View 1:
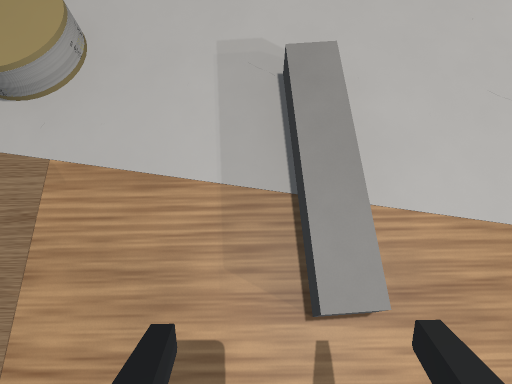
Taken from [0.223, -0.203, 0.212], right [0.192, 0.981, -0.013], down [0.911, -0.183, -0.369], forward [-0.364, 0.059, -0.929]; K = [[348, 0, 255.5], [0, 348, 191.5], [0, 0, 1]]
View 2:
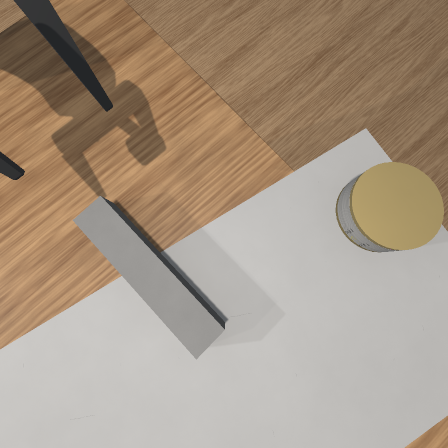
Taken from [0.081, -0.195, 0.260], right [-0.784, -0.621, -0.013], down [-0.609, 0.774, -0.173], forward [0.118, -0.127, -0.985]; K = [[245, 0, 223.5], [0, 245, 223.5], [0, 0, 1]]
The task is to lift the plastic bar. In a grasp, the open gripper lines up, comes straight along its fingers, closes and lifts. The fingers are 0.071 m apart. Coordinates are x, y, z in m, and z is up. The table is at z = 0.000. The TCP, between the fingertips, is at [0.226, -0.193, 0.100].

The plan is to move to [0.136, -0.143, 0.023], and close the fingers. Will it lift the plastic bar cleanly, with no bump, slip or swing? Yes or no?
Yes

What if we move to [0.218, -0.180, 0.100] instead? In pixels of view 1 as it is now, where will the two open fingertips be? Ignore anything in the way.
[215, 300] and [444, 296]

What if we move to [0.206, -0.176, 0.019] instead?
[237, 288] and [369, 286]
